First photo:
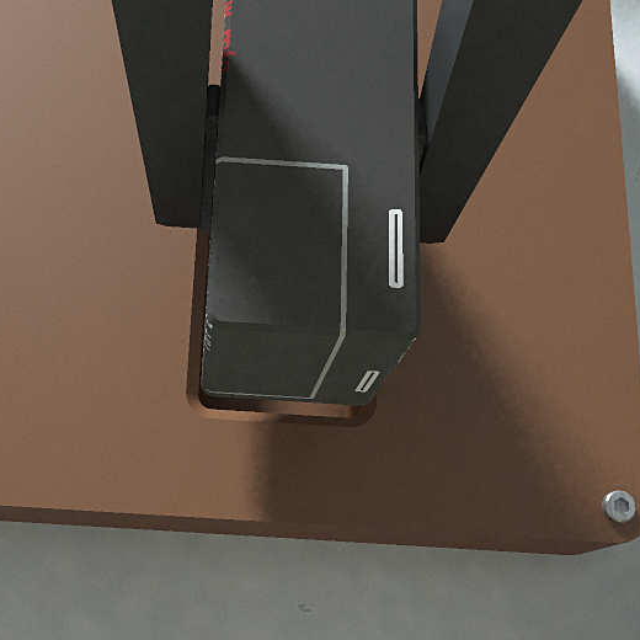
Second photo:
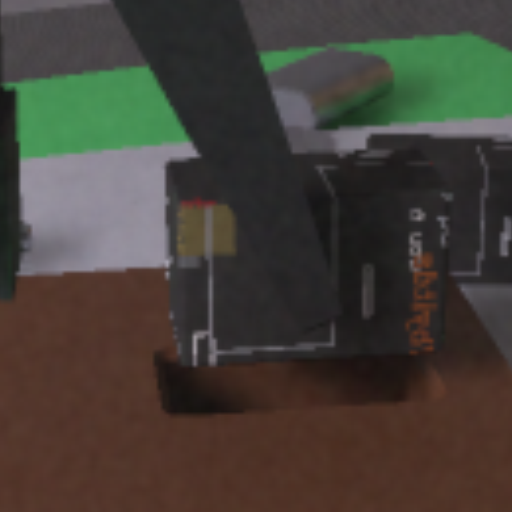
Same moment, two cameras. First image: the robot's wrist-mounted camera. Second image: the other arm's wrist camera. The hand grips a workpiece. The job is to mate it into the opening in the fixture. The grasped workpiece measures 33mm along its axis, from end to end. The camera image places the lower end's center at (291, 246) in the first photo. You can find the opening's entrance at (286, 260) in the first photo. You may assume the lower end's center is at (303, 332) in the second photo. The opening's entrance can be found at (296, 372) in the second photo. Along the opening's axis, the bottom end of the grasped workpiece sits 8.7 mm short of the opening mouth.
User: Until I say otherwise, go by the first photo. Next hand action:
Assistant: Move the workpiece 1 mm away from the camera. Then slide it straight in.

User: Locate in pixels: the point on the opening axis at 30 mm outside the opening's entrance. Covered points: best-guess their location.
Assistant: (308, 177)

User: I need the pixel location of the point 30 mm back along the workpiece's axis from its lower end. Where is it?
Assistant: (315, 154)

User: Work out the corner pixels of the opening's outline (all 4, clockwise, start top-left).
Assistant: (215, 119), (366, 129), (364, 415), (197, 405)

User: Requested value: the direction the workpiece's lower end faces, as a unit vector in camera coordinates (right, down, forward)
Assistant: [-0.03, 0.32, 0.95]

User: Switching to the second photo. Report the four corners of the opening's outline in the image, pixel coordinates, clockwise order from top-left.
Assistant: (161, 351), (408, 337), (438, 395), (173, 412)

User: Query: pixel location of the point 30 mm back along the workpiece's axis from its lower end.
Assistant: (304, 188)

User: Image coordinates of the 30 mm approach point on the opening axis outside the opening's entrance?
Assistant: (298, 231)

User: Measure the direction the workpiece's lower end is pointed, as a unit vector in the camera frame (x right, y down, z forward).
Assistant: [0.02, 0.86, 0.50]

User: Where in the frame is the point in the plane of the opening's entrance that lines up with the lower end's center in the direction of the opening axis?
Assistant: (303, 372)

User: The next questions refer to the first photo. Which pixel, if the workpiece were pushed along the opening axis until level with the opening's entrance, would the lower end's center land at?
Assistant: (285, 267)

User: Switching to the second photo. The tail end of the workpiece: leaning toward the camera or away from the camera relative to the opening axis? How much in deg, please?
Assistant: 0 degrees

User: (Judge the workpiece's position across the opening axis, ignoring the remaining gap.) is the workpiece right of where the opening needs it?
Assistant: yes

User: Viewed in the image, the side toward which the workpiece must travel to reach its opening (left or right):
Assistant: Left
